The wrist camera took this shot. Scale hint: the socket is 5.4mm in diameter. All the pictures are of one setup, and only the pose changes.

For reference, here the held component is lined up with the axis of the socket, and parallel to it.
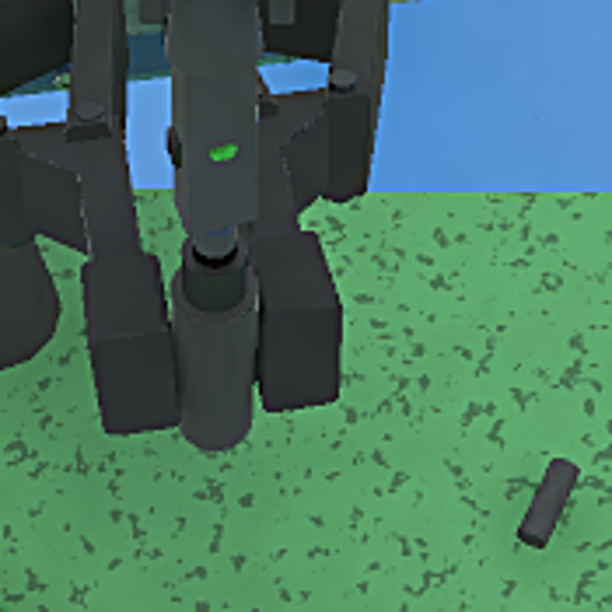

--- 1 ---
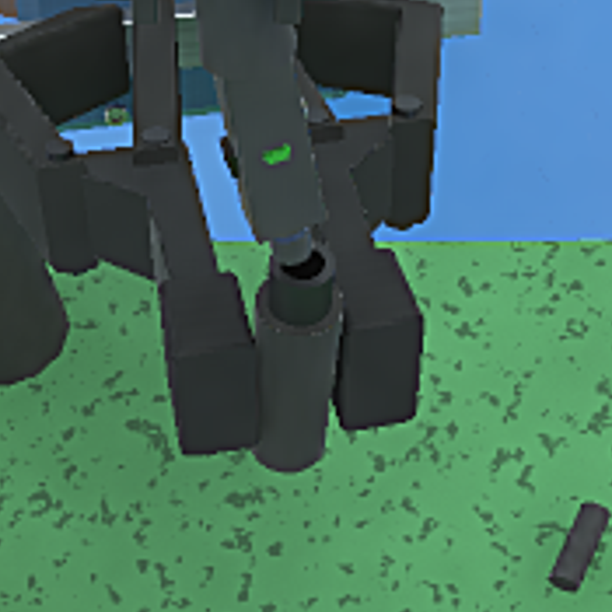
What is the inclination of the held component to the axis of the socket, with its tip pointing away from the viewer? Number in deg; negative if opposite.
2
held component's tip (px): [292, 249]
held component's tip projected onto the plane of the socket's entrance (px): [290, 265]

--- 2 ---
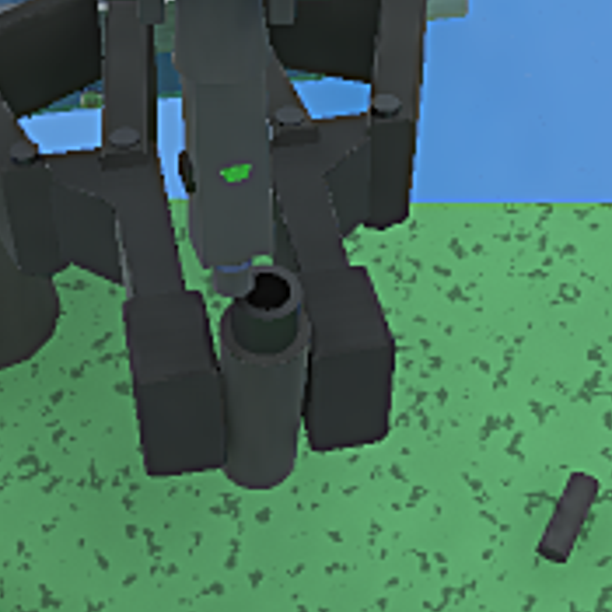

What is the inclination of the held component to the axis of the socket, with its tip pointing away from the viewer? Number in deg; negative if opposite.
-9
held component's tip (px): [233, 284]
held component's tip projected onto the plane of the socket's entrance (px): [233, 286]

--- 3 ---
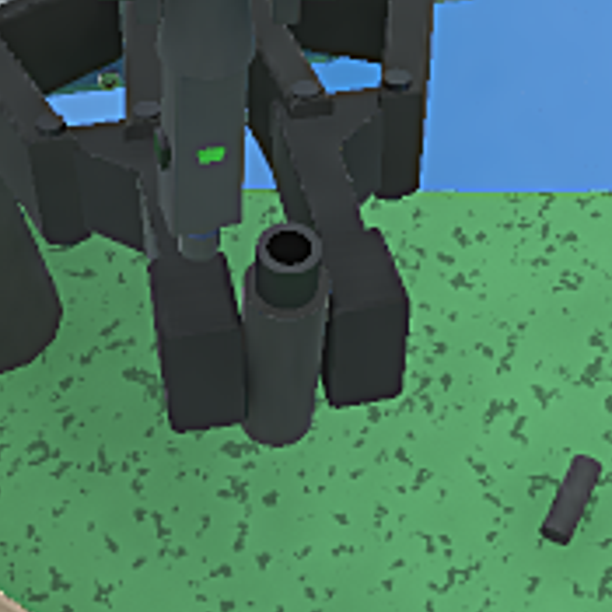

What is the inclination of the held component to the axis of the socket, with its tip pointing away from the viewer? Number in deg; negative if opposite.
-1
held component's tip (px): [198, 245]
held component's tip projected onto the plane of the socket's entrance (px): [199, 257]

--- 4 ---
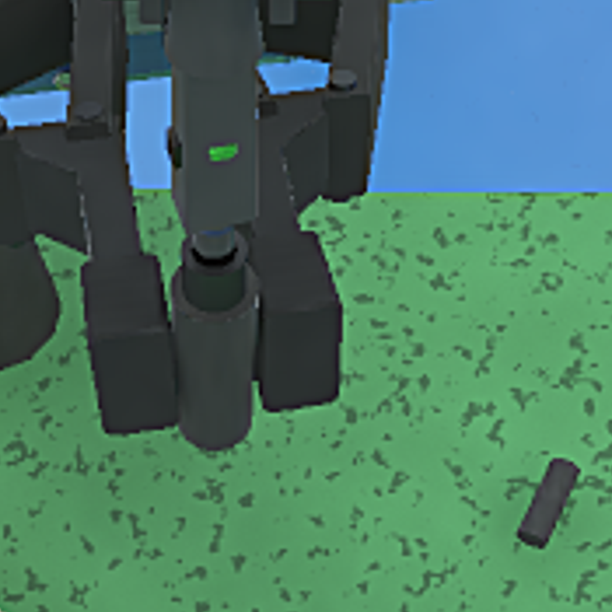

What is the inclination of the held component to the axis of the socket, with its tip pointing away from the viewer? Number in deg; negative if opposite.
0
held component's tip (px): [213, 242]
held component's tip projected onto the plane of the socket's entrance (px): [213, 249]

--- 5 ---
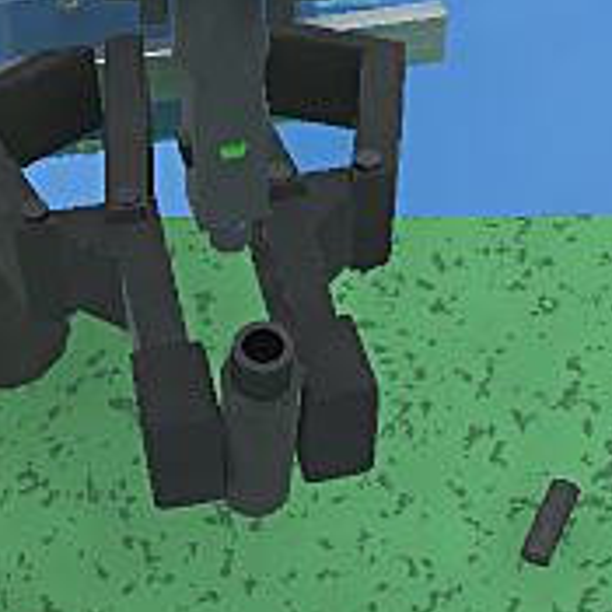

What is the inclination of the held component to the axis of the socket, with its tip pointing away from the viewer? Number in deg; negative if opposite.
1
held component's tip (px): [229, 238]
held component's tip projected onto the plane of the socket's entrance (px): [228, 320]
